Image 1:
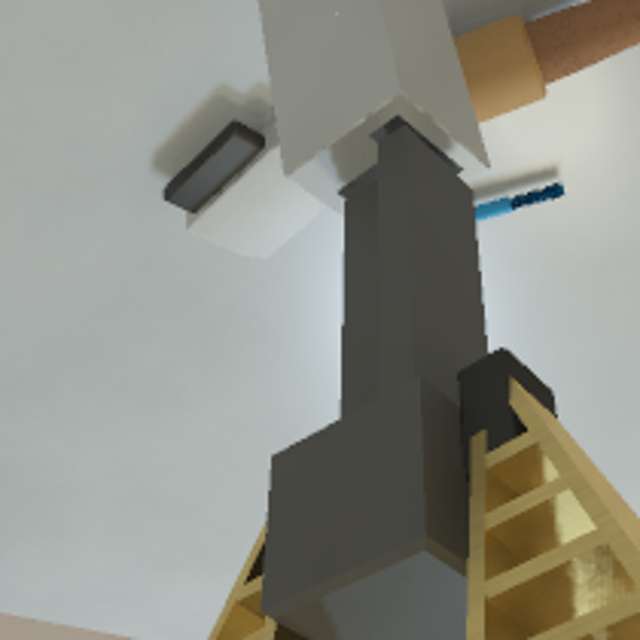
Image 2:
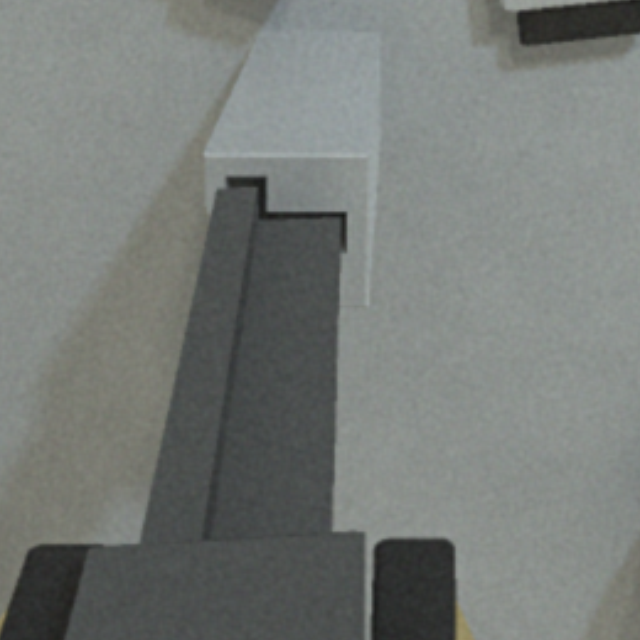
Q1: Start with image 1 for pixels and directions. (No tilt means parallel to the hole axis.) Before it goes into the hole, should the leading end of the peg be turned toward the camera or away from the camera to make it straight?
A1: toward
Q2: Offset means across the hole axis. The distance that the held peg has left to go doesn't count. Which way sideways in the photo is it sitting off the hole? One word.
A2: right
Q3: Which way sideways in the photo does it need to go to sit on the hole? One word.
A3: left
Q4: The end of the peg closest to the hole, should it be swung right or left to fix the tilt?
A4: It should be swung left.
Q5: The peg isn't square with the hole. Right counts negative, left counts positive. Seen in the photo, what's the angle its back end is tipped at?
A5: 7.3°
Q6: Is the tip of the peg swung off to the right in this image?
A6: Yes.
